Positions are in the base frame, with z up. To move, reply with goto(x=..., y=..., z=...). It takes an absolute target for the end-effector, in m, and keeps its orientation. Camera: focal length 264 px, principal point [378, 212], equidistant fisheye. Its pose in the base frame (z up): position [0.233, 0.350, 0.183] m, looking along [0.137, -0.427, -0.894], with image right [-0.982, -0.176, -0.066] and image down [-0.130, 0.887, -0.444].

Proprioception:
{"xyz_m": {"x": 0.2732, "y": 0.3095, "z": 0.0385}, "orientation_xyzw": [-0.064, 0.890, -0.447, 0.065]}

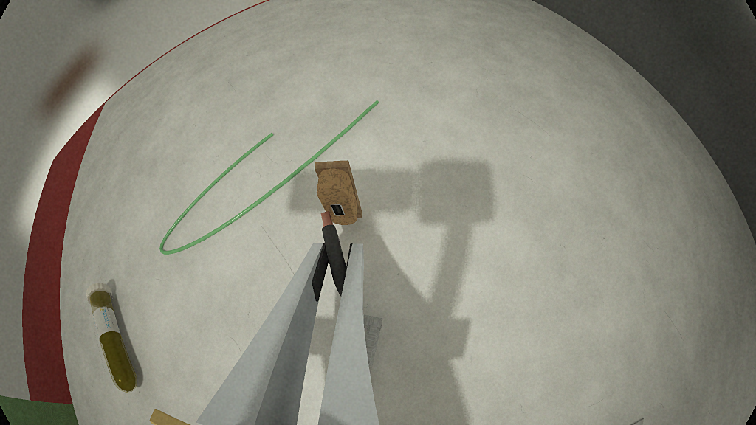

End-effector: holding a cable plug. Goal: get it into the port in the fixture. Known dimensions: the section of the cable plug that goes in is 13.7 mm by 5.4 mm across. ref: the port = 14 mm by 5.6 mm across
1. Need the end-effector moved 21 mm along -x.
goto(x=0.2522, y=0.3095, z=0.0385)
